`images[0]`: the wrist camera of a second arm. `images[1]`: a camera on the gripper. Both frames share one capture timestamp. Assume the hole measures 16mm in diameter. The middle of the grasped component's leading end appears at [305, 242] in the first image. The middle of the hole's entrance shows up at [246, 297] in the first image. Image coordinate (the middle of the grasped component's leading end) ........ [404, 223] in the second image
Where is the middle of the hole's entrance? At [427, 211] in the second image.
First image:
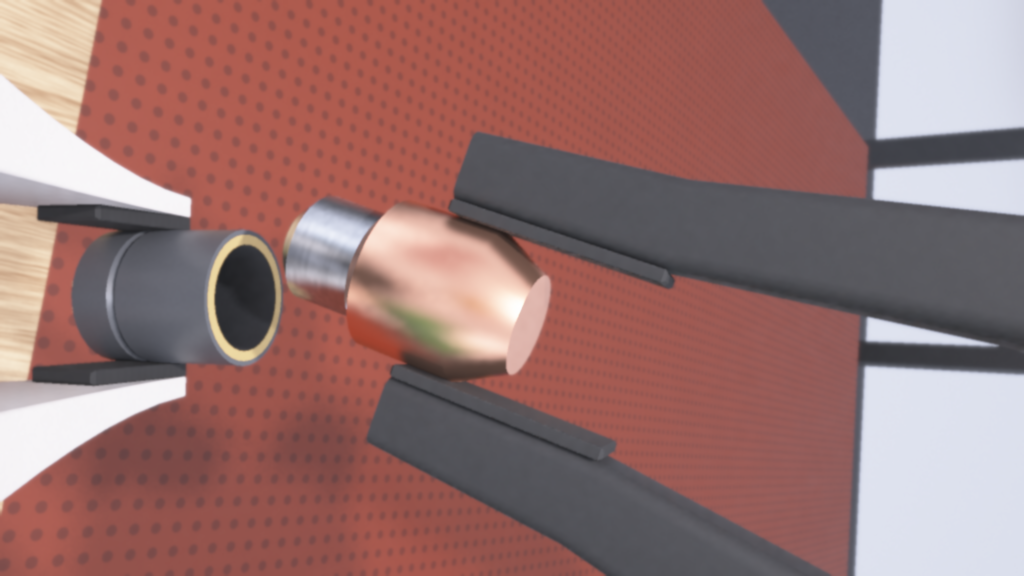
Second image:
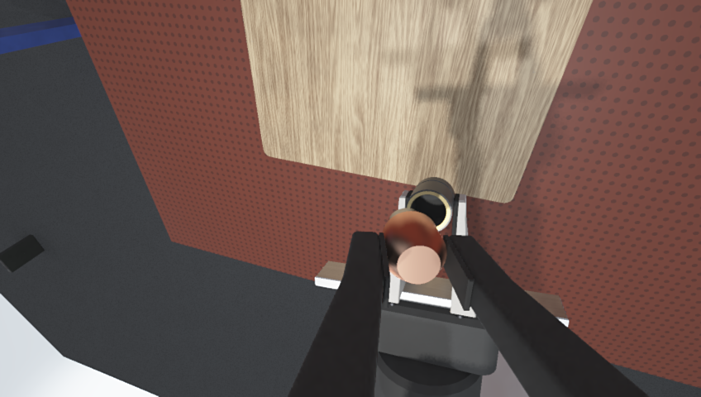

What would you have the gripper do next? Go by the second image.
Tilt the grasped component's tail end 17.1 degrees left and 6.5 degrees away from the camera, pivoting on its leading end. Shift the grasped component 6.8 mm right and 4.8 mm towards the camera. Then guide it straight in.
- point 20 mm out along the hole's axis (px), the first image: [368, 299]
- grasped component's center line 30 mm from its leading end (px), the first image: [492, 311]
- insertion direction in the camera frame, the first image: [-0.96, -0.01, 0.29]
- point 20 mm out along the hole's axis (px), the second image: [421, 228]
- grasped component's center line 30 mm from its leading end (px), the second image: [416, 257]
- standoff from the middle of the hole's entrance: 10.9 mm
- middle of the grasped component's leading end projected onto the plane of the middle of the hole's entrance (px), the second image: [409, 214]
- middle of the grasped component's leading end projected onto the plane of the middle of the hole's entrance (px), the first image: [239, 242]

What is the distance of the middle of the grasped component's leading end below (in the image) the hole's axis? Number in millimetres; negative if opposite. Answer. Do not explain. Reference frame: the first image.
-8.1

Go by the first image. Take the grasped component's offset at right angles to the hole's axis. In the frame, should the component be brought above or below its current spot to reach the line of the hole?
Below
